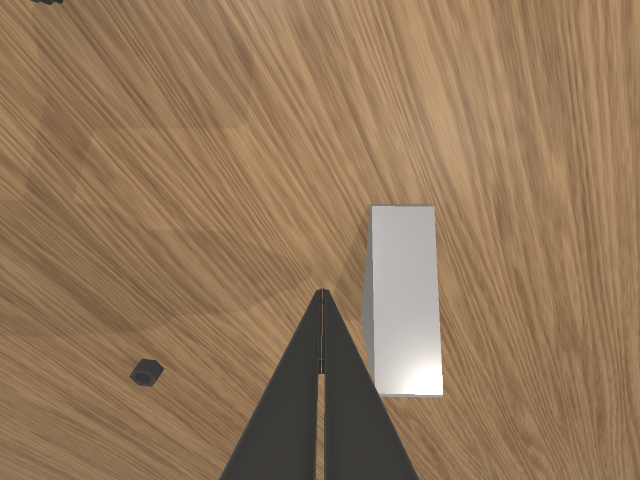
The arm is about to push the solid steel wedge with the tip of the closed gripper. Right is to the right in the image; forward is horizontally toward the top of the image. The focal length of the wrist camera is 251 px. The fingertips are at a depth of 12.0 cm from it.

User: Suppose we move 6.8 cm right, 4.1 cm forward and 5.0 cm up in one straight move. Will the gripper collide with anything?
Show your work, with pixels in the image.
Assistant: Path of the gripper's tip: (322, 294) to (628, 292)
Height above the table: 1.9 cm to 7.0 cm
Nothing is in the way.
Answer: No.
